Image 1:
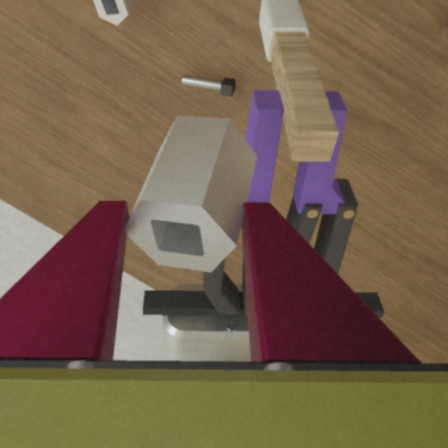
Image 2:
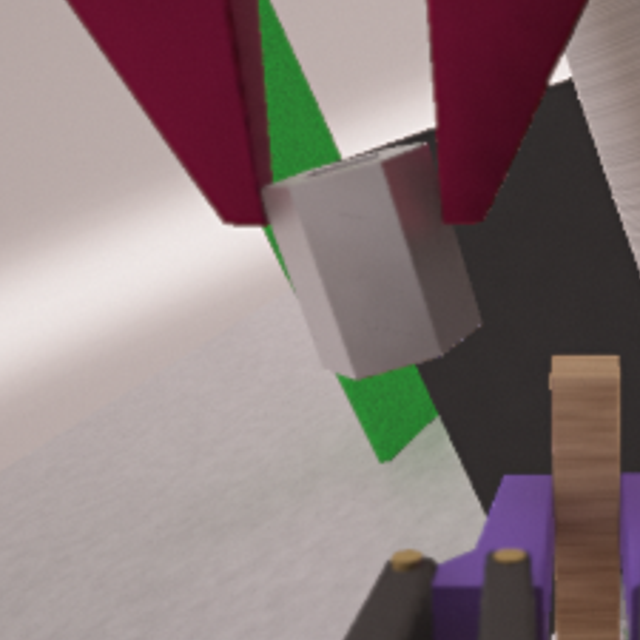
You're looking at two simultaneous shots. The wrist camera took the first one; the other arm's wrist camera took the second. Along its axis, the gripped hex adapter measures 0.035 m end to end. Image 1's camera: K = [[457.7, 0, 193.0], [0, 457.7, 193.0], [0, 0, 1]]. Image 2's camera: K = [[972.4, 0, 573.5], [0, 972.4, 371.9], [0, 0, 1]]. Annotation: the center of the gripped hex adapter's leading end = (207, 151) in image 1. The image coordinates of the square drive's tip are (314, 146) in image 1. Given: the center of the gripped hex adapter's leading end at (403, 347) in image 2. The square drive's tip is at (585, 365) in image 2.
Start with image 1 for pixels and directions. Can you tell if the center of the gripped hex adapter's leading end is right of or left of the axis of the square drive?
Left
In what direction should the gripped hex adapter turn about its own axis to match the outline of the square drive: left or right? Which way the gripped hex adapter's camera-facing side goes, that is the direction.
Right
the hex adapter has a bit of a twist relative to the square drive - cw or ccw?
ccw
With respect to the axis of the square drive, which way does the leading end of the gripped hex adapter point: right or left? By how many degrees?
13° right
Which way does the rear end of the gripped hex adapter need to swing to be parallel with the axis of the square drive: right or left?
Right
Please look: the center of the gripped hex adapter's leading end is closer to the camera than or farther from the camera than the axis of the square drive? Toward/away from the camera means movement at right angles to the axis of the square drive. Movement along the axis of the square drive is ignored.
Closer
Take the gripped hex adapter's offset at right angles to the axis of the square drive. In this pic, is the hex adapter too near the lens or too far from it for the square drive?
Too near
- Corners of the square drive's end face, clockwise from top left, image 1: (298, 130), (339, 131), (329, 161), (291, 161)
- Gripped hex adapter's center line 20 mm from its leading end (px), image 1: (191, 197)
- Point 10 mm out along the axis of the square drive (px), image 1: (320, 168)
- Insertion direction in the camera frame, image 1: [0.00, -0.73, 0.68]
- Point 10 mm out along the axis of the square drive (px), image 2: (584, 314)
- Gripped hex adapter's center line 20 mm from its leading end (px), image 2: (369, 246)
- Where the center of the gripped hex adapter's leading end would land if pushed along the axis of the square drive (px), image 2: (404, 366)
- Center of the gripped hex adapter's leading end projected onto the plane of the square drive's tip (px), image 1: (207, 143)
